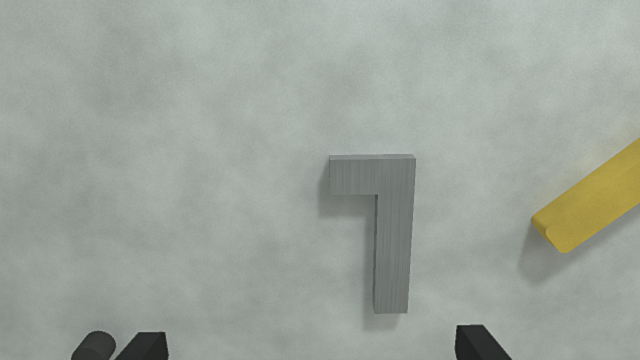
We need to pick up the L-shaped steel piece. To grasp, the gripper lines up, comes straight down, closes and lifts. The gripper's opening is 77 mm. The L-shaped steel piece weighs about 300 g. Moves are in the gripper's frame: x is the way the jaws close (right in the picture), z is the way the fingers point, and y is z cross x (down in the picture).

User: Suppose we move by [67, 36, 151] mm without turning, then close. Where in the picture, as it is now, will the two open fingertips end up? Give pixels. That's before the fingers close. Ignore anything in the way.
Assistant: [360, 229] and [481, 226]

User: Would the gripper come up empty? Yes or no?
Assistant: Yes

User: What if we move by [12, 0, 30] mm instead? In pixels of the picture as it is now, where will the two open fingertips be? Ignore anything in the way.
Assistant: [233, 282] and [463, 277]

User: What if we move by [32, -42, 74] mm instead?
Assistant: [293, 131] and [484, 126]

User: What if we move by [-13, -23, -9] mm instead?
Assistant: [83, 286] and [418, 278]

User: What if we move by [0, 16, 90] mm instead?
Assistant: [234, 245] and [394, 242]
